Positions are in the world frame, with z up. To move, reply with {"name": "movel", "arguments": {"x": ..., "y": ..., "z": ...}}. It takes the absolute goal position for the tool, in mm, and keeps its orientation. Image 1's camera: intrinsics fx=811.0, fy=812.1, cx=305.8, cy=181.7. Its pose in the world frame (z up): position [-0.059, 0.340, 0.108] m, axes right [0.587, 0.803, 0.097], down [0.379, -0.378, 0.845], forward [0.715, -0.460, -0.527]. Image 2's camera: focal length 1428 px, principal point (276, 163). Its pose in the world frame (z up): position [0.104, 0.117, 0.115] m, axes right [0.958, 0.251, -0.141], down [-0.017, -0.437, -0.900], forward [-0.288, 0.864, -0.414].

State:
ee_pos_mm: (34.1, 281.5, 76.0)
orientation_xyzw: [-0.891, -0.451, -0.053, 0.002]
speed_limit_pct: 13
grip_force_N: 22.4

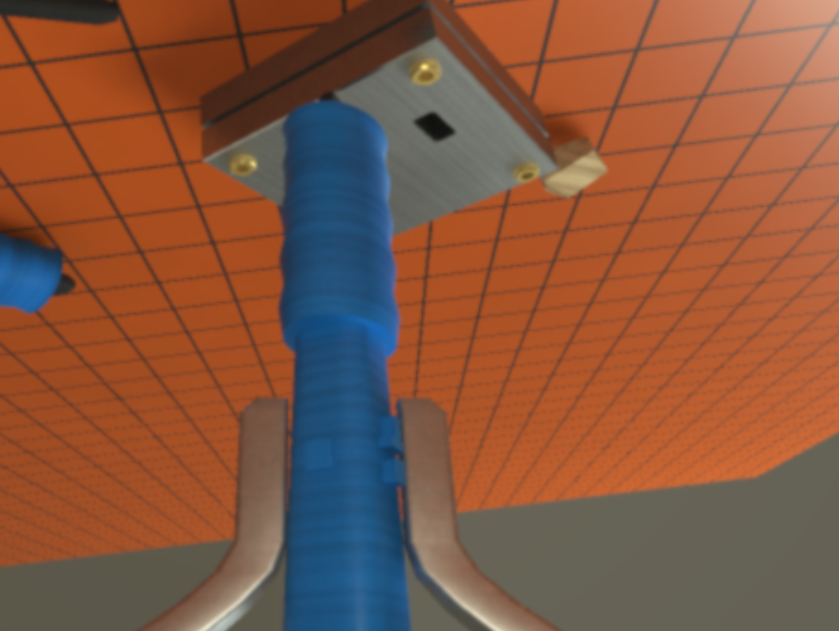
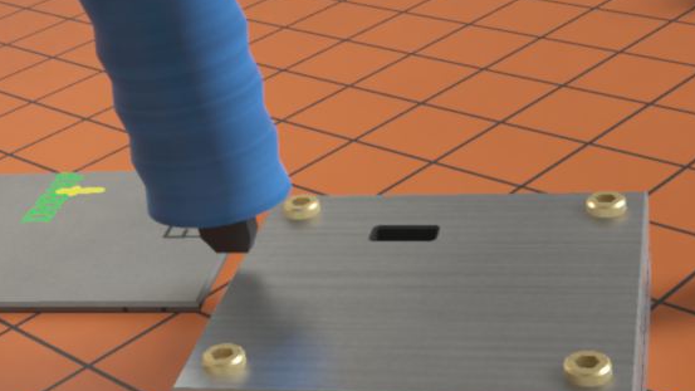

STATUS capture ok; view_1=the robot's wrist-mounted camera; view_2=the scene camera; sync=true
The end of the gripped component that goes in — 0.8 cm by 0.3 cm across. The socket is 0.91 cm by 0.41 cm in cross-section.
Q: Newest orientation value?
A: [-0.891, -0.451, -0.053, 0.002]
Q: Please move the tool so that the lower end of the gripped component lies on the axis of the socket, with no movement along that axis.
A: {"name": "movel", "arguments": {"x": 56.7, "y": 289.8, "z": 76.0}}
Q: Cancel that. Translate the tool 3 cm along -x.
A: {"name": "movel", "arguments": {"x": 4.1, "y": 281.5, "z": 76.0}}
